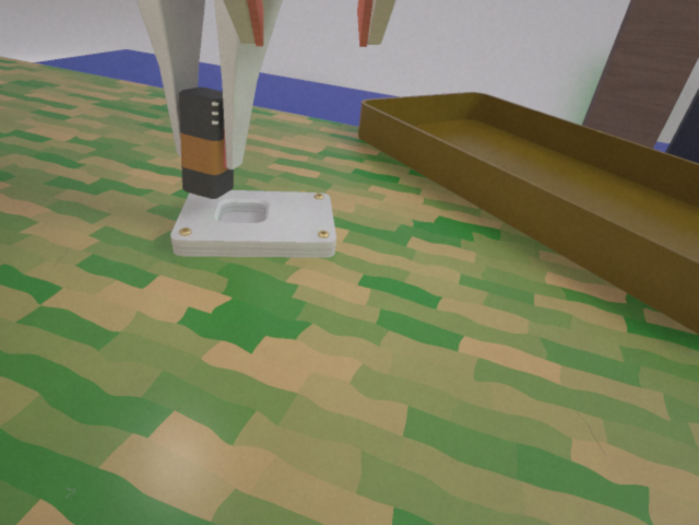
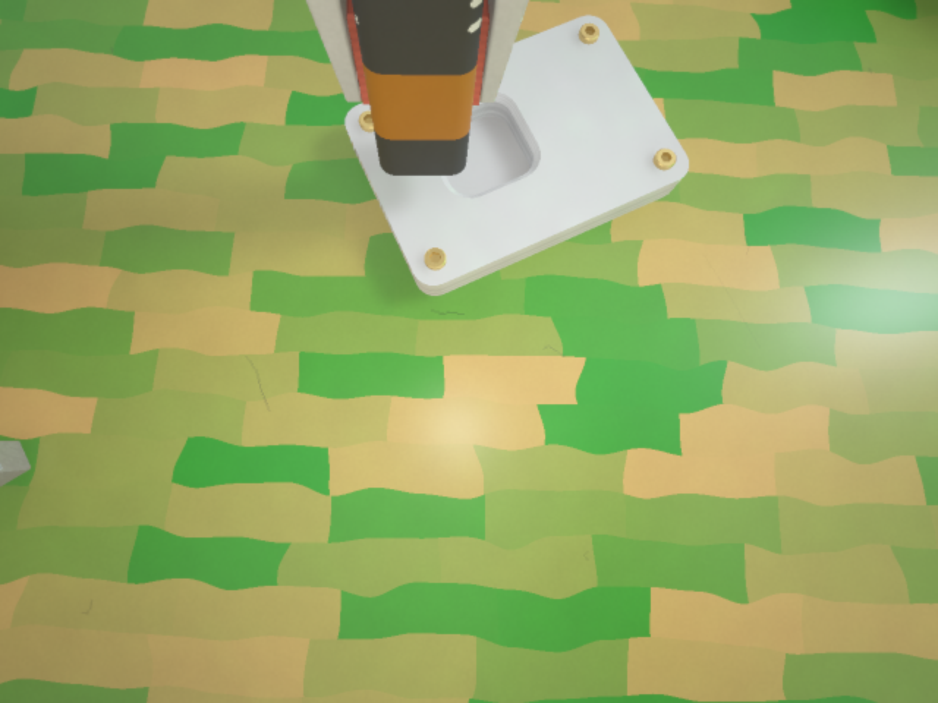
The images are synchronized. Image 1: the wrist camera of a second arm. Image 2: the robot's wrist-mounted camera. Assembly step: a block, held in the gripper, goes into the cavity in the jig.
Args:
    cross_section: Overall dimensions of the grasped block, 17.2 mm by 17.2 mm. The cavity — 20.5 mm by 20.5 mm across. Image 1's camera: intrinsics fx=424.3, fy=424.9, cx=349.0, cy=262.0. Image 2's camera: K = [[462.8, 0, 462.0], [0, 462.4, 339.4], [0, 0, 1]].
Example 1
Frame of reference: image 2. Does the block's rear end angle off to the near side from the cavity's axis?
no
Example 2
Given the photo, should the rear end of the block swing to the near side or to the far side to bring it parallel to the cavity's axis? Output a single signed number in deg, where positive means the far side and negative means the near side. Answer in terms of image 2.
-5
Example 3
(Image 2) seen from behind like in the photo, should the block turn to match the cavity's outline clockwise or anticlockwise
anticlockwise
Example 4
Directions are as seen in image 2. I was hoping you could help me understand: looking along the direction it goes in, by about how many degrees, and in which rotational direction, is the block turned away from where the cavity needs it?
22° clockwise
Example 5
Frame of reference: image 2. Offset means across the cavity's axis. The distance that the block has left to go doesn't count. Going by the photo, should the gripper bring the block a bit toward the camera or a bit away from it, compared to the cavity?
A bit away from the camera, 6 mm.
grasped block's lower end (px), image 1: (208, 189)
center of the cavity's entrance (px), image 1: (242, 210)
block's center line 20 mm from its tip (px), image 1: (208, 144)
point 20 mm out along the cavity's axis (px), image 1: (240, 168)
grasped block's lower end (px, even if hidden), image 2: (422, 142)
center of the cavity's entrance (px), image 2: (481, 143)
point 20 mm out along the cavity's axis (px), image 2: (486, 77)
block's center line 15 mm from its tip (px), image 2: (420, 81)
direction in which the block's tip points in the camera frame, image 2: [-0.06, 0.28, 0.96]
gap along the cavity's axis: 10 mm
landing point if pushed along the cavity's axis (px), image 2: (425, 168)
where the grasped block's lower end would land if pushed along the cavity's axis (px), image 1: (210, 210)
